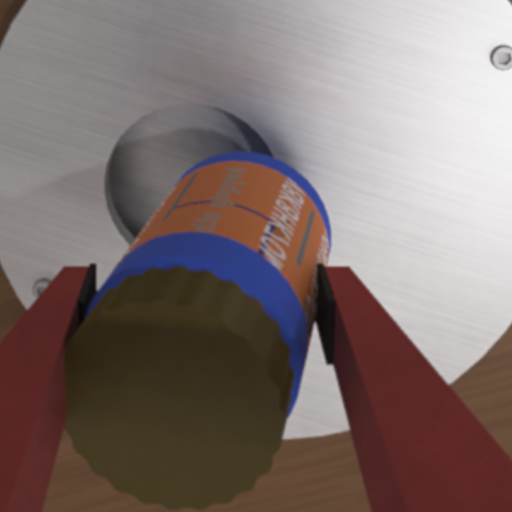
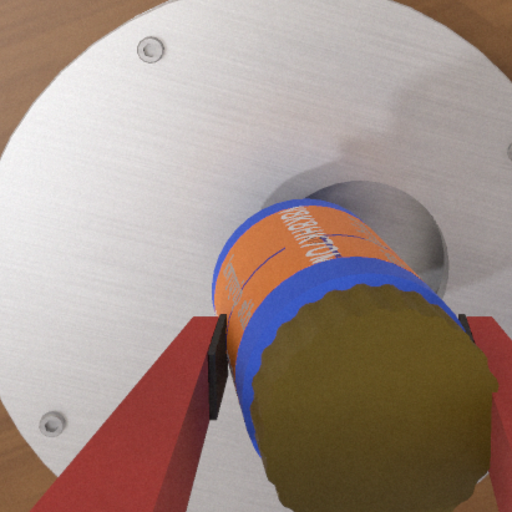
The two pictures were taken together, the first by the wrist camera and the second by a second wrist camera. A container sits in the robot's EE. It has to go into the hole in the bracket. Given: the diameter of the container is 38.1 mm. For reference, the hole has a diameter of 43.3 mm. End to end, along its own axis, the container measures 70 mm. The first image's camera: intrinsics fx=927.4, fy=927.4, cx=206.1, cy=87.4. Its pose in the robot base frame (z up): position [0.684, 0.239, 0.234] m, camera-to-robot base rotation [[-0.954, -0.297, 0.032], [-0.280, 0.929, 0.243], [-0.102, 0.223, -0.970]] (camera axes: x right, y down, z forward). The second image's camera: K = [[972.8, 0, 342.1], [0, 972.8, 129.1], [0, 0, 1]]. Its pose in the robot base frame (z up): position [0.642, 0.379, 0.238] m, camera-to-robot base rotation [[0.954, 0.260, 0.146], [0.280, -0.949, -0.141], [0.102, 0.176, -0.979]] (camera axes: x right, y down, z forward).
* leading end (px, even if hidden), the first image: (247, 229)
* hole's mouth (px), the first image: (192, 190)
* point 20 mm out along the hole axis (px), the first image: (181, 219)
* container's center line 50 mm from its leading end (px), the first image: (196, 341)
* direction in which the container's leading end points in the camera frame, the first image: [0.22, -0.25, 0.94]
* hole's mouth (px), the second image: (357, 271)
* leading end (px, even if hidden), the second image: (299, 283)
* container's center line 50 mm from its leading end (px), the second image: (352, 374)
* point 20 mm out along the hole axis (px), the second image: (368, 301)
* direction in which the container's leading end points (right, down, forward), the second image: [-0.22, -0.15, 0.97]
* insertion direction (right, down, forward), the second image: [-0.10, -0.18, 0.98]
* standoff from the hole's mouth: 0.0163 m
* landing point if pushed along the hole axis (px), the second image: (295, 260)
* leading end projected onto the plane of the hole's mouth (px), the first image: (251, 204)
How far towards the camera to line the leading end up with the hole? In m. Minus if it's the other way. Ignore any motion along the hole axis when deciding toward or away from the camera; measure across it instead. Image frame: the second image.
-0.0066
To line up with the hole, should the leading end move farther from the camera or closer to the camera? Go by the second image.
farther
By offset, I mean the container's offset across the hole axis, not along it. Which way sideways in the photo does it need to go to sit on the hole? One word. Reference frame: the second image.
right
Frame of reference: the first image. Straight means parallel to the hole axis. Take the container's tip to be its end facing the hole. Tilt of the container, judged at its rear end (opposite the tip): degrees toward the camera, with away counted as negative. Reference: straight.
-3°
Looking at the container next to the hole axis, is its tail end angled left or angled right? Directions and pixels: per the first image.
left
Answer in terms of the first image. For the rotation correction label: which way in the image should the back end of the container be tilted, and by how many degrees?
Right, 6°
